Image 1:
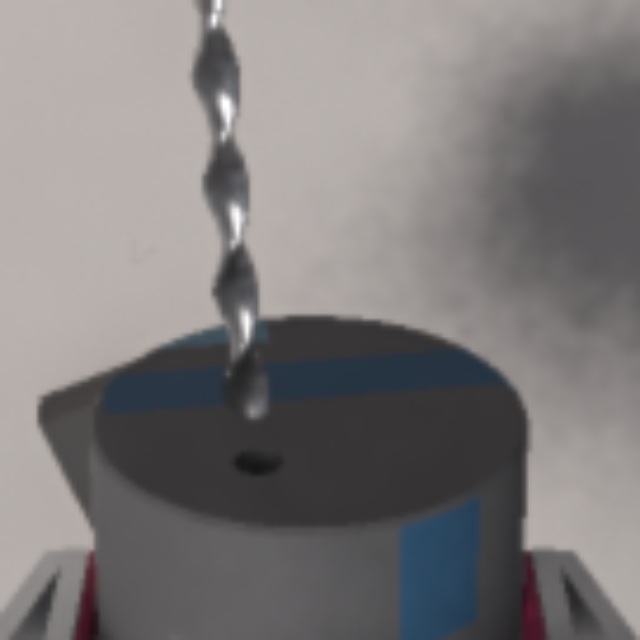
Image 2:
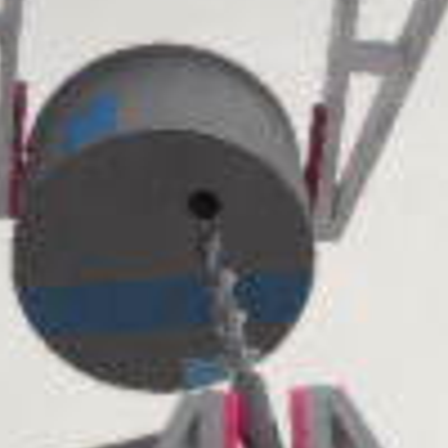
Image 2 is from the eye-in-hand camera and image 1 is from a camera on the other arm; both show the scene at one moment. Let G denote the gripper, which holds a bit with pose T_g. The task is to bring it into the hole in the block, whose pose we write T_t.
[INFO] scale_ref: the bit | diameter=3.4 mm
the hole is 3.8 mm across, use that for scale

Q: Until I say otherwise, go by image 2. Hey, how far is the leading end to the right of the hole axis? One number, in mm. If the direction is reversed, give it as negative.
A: 0.6

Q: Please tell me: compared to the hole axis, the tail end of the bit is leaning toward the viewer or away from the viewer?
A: Toward

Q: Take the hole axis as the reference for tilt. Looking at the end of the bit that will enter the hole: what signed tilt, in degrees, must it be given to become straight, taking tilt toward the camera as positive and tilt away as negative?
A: 5°

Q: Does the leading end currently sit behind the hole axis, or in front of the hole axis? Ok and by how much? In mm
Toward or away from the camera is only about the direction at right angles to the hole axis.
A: 2.1 mm behind

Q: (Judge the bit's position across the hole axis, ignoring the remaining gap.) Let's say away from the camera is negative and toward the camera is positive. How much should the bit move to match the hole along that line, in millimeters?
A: +2.1 mm

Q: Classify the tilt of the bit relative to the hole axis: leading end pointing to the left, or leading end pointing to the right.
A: Left

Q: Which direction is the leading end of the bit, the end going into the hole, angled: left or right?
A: left
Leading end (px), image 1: (246, 408)
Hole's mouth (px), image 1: (258, 461)
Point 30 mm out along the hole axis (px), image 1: (251, 81)
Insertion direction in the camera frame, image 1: [0.01, 0.94, 0.33]
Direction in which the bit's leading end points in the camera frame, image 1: [0.06, 0.91, 0.41]
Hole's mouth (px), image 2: (203, 205)
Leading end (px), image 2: (210, 236)
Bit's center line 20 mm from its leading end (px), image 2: (231, 318)
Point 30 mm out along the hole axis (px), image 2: (213, 353)
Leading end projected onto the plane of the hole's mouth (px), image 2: (209, 221)
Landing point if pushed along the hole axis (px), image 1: (247, 447)
